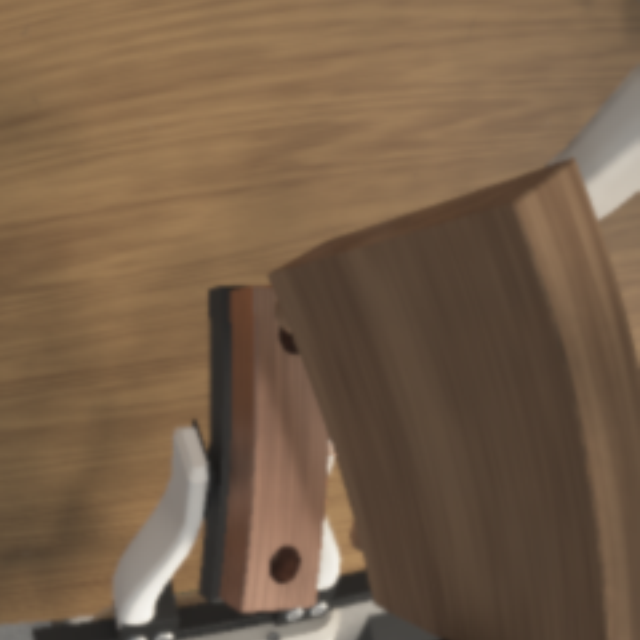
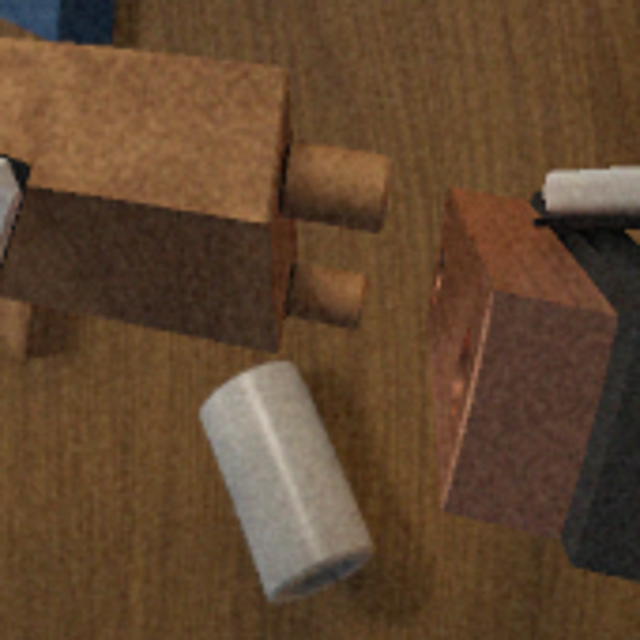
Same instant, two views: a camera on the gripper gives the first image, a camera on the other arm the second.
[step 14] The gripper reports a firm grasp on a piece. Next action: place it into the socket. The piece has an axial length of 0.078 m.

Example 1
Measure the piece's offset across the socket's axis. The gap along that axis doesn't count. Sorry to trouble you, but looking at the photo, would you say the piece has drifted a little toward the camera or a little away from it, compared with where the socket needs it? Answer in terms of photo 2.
away
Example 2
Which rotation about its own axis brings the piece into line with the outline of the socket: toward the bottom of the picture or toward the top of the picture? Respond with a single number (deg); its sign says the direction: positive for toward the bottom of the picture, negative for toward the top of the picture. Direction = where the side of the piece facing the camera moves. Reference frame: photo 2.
25
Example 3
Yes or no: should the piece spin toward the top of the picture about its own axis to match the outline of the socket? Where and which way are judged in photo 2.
no
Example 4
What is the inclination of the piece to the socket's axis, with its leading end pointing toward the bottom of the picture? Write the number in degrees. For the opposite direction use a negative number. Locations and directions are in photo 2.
0
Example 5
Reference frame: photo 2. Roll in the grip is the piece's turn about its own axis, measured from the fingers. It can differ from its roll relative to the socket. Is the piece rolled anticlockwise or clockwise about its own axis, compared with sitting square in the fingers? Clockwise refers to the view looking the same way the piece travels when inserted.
anticlockwise
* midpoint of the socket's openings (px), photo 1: [293, 451]
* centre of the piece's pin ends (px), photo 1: [330, 424]
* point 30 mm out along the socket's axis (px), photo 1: [368, 465]
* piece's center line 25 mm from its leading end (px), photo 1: [399, 432]
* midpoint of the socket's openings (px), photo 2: [449, 312]
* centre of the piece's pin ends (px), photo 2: [374, 258]
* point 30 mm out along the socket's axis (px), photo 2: [212, 266]
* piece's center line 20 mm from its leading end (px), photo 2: [221, 230]
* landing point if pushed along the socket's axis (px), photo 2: [451, 272]
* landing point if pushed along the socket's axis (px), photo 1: [307, 421]
